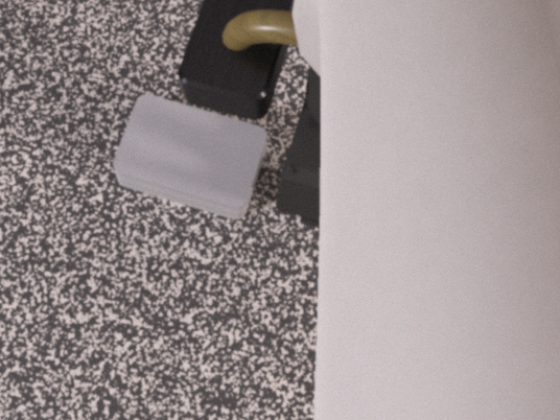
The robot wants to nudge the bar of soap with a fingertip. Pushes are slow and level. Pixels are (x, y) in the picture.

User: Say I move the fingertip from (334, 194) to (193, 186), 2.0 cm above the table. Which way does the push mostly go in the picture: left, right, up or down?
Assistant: left

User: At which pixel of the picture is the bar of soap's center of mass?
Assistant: (191, 156)

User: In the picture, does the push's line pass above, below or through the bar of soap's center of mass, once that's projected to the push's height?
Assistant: Below it

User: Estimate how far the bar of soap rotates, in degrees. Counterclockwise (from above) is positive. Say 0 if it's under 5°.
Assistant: -19
